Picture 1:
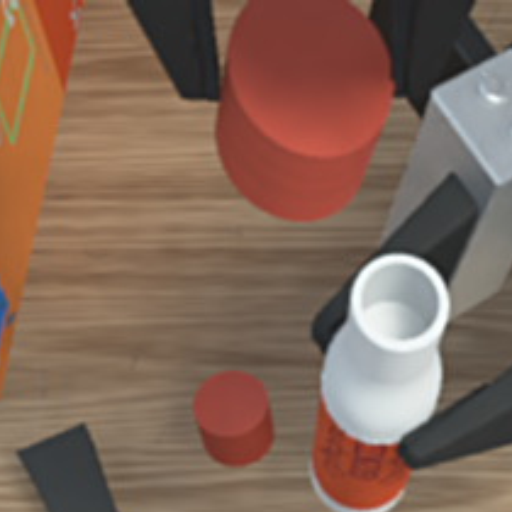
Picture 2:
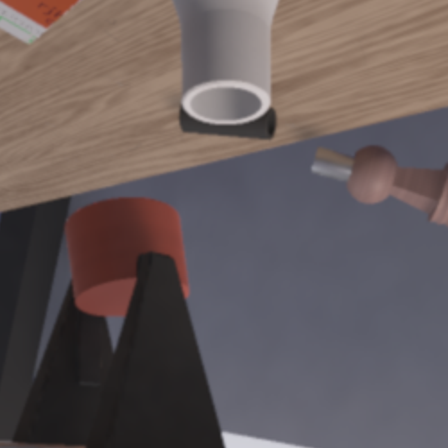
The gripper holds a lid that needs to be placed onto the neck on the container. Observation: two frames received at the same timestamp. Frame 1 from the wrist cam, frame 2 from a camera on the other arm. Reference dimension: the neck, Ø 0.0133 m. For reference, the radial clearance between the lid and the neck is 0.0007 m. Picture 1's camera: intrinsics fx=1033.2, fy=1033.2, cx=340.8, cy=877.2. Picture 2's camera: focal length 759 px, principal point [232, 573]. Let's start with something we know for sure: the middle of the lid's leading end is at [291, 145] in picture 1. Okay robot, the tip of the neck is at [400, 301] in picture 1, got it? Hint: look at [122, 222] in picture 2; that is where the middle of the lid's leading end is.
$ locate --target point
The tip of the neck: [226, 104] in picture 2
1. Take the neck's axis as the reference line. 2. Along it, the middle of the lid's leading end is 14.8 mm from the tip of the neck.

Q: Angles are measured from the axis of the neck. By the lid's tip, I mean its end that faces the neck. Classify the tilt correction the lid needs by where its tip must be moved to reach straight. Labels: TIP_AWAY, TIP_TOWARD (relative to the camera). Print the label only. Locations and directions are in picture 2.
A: TIP_TOWARD

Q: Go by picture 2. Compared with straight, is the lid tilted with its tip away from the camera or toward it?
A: It's tilted with its tip away from the camera.

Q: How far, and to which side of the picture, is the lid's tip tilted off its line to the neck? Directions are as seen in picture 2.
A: 7° to the left

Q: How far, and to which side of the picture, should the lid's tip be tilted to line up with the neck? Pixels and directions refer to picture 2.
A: 7° to the right

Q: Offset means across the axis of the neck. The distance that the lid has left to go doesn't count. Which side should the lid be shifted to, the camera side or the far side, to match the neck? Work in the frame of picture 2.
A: The camera side, 8 mm.

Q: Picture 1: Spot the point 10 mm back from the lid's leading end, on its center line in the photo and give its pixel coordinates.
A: [307, 84]

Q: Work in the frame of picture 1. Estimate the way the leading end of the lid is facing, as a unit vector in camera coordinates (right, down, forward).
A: [-0.23, -0.02, 0.97]

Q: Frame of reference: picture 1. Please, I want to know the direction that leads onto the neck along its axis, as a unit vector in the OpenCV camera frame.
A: [-0.09, 0.03, 1.00]

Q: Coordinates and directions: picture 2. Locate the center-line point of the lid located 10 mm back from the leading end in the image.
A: [131, 284]

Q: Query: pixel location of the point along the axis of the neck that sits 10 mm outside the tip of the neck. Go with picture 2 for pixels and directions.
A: [226, 175]

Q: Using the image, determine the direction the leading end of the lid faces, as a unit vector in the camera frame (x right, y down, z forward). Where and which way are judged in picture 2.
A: [-0.13, -0.99, -0.05]

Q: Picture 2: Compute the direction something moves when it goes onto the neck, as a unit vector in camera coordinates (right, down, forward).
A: [-0.01, -0.99, -0.13]

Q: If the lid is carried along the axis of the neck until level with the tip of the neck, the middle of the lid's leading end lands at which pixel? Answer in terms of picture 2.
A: [120, 124]

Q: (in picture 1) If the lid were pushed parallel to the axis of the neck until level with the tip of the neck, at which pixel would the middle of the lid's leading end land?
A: [287, 226]
